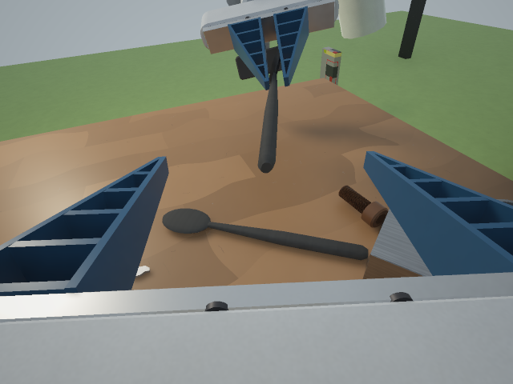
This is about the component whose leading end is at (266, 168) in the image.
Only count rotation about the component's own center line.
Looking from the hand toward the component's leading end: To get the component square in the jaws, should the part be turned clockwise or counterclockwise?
Clockwise
